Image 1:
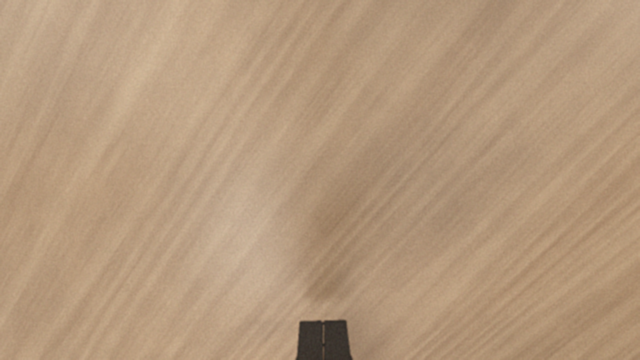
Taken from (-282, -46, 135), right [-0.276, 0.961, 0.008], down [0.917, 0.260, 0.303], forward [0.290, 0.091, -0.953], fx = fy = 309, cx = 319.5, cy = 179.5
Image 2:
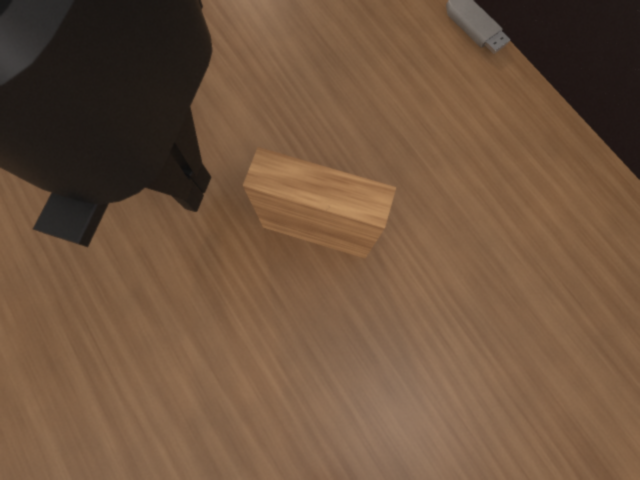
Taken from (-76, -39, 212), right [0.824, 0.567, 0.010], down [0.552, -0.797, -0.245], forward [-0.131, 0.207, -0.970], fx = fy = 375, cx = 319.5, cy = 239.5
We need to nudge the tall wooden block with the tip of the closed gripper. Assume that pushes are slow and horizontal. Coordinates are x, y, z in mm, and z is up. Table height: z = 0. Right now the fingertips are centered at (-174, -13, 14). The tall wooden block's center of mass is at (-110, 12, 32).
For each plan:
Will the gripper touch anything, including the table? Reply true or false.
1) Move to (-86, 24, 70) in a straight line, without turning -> true
